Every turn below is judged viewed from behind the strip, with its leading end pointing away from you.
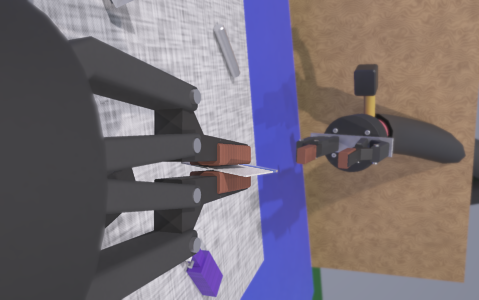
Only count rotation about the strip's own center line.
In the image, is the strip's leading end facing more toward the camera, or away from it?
Away

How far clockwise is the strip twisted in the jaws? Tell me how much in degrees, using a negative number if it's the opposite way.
10
